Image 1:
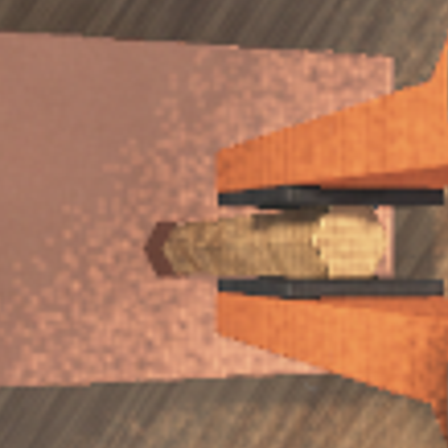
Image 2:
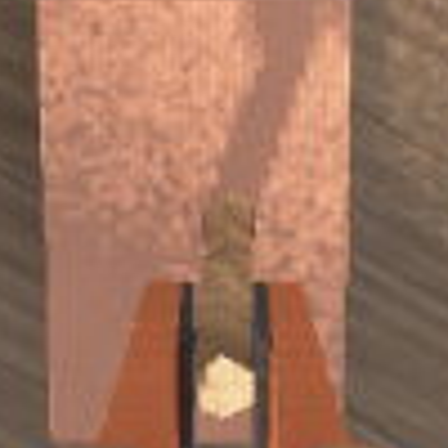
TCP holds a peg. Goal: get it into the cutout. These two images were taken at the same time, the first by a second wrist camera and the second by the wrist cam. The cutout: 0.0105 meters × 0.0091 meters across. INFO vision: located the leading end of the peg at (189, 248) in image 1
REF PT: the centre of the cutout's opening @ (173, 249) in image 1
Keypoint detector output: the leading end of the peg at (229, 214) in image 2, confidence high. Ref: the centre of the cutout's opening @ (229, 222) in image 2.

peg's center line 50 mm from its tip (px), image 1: (294, 243)
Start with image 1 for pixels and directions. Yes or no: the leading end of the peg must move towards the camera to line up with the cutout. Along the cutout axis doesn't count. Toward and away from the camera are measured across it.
yes
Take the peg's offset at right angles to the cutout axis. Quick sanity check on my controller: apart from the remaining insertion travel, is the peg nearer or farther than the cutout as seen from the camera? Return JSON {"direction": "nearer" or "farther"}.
{"direction": "farther"}
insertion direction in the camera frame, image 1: [-0.38, 0.00, 0.92]
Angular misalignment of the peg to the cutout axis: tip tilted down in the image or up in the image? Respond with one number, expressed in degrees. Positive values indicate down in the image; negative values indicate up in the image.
1
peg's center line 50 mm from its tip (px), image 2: (225, 329)
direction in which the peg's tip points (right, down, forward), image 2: [0.02, -0.30, 0.95]
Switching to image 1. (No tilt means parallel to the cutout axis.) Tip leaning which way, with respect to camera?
Away from the camera.
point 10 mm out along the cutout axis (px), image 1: (193, 249)
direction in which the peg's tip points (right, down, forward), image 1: [-0.32, 0.02, 0.95]
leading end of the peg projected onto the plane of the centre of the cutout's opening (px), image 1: (185, 248)
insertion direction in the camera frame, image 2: [0.00, -0.24, 0.97]
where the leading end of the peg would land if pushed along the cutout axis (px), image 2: (229, 211)
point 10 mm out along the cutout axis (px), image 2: (230, 237)
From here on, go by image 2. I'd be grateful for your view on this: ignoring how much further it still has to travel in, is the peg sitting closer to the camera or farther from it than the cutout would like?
closer
